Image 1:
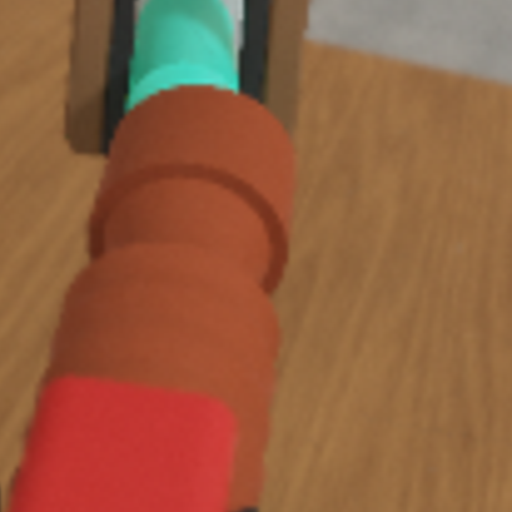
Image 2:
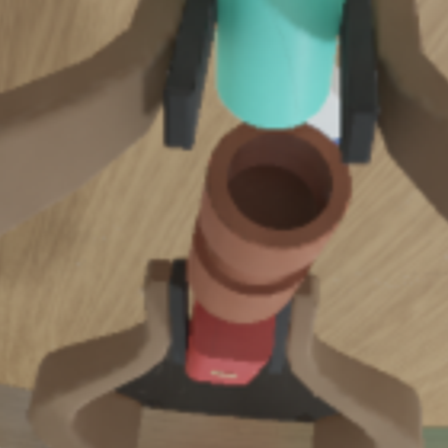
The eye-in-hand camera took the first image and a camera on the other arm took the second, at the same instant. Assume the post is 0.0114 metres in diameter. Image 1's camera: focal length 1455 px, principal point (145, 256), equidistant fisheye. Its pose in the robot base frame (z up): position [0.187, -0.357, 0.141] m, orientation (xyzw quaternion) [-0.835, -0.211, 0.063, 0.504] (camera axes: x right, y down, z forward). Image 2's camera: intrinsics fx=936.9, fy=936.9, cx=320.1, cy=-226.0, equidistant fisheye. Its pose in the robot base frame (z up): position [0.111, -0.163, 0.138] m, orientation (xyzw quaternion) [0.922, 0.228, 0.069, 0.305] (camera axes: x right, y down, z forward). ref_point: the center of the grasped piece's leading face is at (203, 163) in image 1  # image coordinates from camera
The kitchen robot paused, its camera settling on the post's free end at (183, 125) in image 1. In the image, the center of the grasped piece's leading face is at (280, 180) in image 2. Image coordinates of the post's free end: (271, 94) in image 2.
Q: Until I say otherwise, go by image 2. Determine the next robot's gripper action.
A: Swing the grasped piece's back end 6° right and 13° towards the camera, pivoting on its leading end. Shift the grasped piece 0.2 cm left and 0.1 cm away from the camera. Then guide it straight on.
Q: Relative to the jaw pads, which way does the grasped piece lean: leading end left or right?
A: Right
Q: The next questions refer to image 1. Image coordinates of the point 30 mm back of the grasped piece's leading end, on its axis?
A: (157, 393)
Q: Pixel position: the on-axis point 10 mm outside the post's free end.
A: (182, 162)
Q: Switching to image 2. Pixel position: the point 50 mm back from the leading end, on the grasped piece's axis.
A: (237, 282)
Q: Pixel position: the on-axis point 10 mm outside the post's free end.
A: (267, 150)
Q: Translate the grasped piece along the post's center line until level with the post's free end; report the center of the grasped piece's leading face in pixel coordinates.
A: (287, 107)
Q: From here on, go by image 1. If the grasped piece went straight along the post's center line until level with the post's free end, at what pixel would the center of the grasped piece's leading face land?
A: (202, 112)
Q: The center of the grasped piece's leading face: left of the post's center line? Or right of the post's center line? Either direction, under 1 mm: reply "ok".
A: Right
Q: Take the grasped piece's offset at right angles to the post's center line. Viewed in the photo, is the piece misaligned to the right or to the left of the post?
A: Right
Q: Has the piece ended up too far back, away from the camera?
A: No
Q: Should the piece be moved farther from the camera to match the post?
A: Yes
